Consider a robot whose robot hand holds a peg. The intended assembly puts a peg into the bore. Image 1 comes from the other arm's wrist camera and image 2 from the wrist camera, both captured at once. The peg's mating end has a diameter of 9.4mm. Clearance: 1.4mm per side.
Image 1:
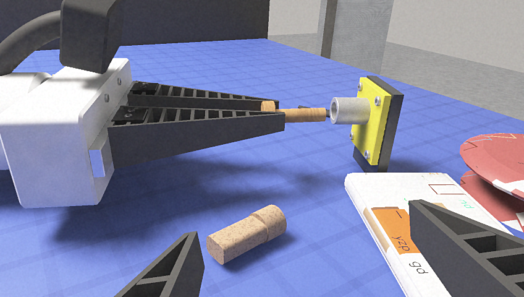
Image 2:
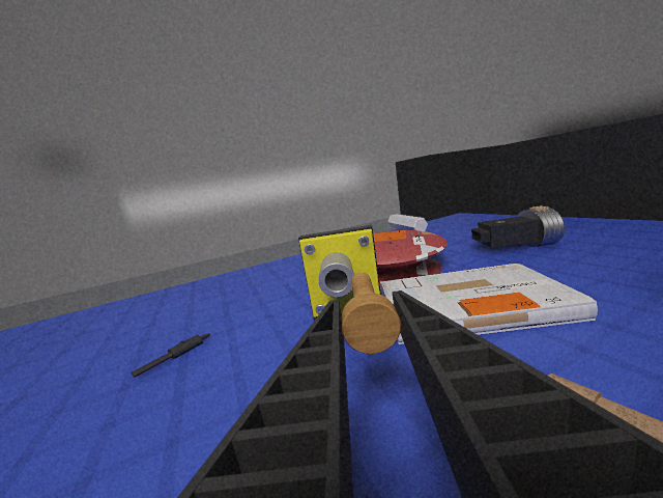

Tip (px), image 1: (324, 114)
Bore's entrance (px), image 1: (333, 110)
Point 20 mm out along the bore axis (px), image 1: (306, 110)
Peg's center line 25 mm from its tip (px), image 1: (287, 115)
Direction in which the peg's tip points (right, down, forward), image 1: [0.99, -0.04, 0.11]
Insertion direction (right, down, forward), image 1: [0.99, 0.00, 0.14]
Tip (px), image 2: (361, 281)
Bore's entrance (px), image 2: (336, 280)
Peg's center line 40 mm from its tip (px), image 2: (370, 326)
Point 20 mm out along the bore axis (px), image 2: (336, 295)
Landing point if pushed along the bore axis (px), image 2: (359, 274)
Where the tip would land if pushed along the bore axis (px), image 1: (339, 114)

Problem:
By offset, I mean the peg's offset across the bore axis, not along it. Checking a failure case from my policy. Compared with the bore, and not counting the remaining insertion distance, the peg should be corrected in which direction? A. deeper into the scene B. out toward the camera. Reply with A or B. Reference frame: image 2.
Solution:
A

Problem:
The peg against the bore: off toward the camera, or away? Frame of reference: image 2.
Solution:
toward the camera
